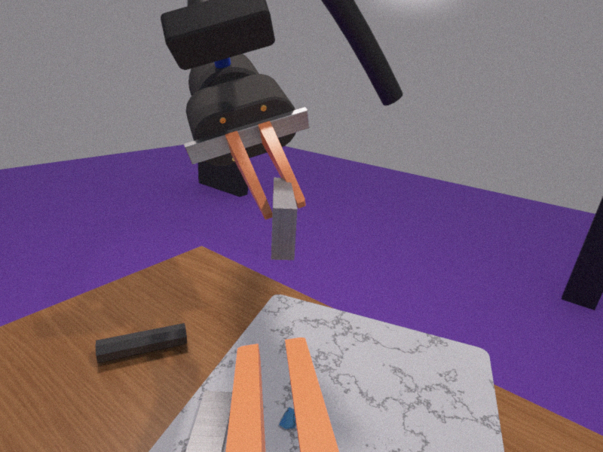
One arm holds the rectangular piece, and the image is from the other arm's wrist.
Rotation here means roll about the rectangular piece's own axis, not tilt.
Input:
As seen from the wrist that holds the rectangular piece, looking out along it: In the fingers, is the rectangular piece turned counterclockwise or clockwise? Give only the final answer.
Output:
counterclockwise
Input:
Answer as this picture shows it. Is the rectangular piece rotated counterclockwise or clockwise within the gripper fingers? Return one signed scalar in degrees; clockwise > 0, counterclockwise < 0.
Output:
19
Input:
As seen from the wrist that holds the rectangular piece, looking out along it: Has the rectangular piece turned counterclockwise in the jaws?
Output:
yes
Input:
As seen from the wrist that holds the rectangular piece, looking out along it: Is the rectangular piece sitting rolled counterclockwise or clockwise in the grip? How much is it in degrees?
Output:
19° counterclockwise
